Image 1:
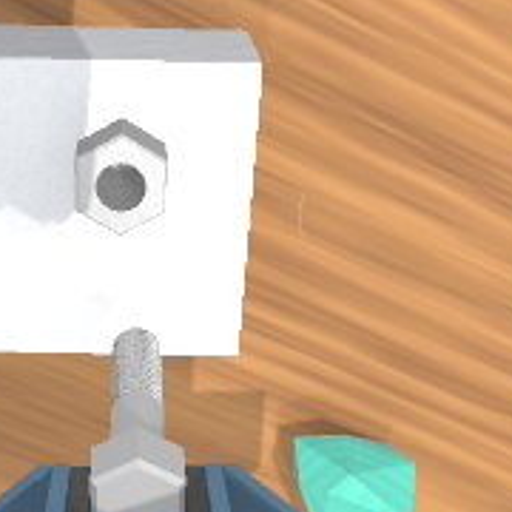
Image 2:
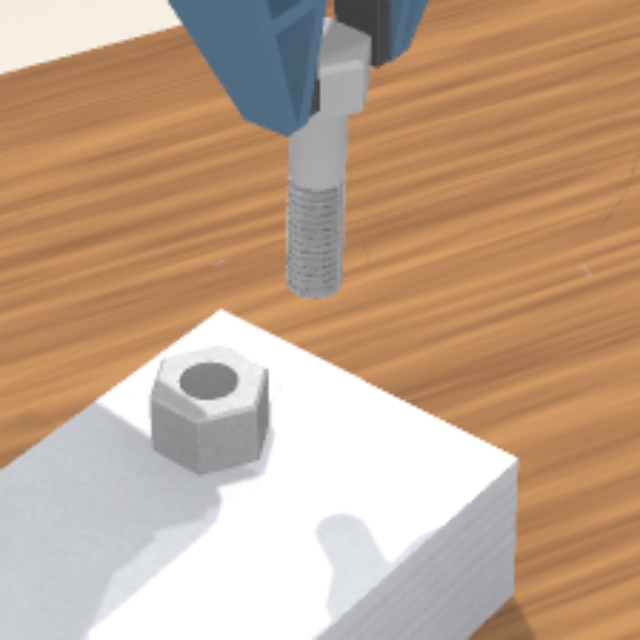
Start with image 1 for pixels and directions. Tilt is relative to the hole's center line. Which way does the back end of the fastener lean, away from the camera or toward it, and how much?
Away from the camera, 2.8 degrees.
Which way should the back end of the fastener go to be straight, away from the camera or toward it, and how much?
Toward the camera, 2.8 degrees.
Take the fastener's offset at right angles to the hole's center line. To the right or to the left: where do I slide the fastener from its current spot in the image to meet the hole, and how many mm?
To the left, 2.1 mm
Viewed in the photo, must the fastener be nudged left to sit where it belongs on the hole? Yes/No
Yes
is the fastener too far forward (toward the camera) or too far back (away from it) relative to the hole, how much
too far back, 13.7 mm
